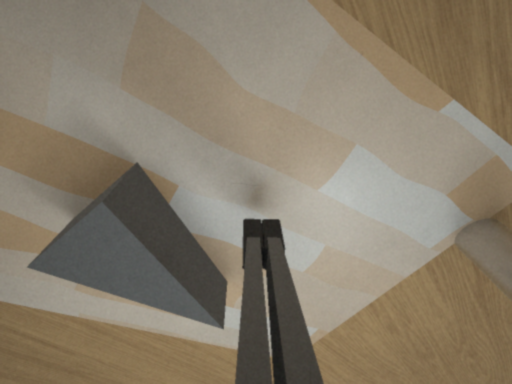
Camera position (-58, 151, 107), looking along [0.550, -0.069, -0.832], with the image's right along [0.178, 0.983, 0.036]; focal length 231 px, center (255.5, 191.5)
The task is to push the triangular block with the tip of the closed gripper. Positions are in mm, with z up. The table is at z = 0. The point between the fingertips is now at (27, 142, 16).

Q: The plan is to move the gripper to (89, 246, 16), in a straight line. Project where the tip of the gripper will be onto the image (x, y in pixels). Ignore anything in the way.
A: (434, 273)

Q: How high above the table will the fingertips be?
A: 16 mm

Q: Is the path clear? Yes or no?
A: Yes
